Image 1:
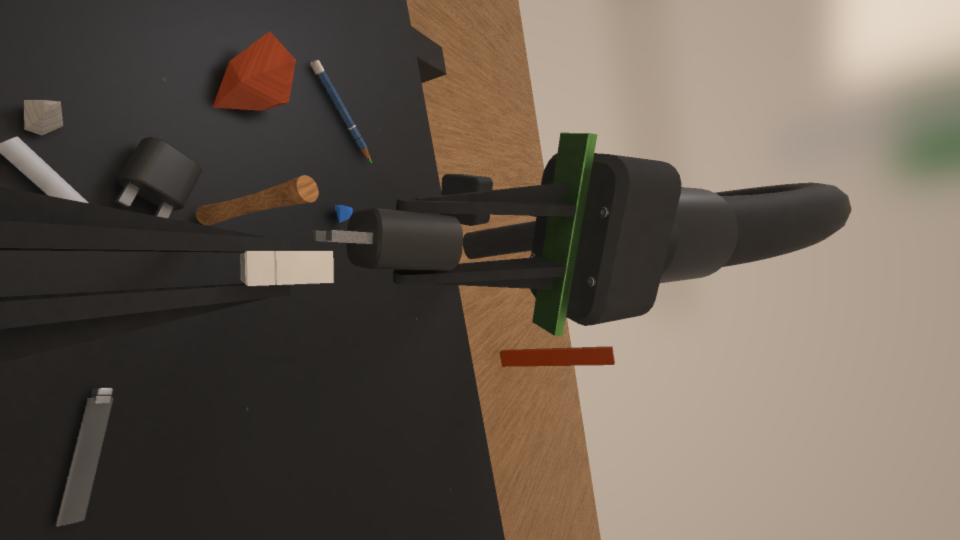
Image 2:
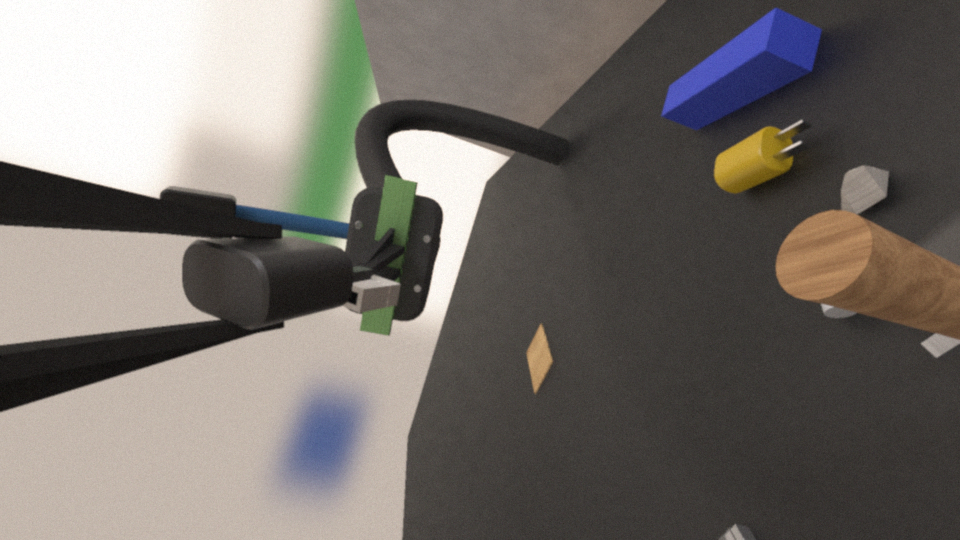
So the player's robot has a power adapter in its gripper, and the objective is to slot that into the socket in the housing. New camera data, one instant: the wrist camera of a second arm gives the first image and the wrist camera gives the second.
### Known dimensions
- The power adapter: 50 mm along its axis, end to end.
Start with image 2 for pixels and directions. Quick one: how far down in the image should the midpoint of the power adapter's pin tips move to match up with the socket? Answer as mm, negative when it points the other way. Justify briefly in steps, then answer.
Tip at (344, 267), socket at (330, 289)
Gap along the axis ≈ 0.7 mm
Pushed straight in, it lands at (345, 266)
Its miss has a component of 20.7 px up in the image
Scale that way ≈ 2.46 px/mm
Offset = 20.7 / 2.46 = 8.4 mm
Final answer: 8.4

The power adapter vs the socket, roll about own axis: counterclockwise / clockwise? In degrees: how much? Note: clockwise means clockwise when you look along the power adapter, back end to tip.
Counterclockwise, 3°

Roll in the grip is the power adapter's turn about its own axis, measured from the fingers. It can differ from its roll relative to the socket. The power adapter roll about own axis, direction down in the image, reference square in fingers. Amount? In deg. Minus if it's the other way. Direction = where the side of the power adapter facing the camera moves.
12

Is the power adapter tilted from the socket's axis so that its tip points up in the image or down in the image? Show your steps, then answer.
Tip at (344, 267)
50 mm back along its center line: (220, 283)
If it were straight, that would be at (216, 275)
The difference has a component of 9.0 px down in the image
At about 3.46 px/mm, that's 9.0 / 3.46 = 2.6 mm
Its back end leans asin(2.6 / 50) = 3° that way, so its tip points up in the image
Final answer: Up

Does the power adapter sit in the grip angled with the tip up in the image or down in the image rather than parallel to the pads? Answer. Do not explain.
Up

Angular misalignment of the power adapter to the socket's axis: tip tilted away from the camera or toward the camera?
Away

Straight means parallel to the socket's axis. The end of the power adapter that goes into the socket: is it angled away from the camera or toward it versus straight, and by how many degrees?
Away from the camera, 2°

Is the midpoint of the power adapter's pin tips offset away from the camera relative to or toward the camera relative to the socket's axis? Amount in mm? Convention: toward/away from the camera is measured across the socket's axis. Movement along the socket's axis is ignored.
Toward, 9.6 mm

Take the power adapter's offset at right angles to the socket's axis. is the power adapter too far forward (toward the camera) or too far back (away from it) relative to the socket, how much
too far forward, 9.6 mm

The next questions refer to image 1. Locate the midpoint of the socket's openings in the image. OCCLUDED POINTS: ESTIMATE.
(322, 266)

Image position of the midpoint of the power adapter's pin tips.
(319, 235)

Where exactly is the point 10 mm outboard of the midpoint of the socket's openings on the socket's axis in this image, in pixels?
(351, 266)

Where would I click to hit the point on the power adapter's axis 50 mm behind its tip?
(440, 243)

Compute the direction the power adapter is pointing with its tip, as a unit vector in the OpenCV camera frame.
[-0.82, -0.02, -0.57]

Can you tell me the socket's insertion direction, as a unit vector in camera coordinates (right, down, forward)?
[-0.84, 0.02, -0.54]

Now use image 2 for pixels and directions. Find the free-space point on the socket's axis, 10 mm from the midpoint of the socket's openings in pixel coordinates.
(310, 291)

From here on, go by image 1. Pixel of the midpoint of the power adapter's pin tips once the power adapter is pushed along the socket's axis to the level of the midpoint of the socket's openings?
(317, 235)
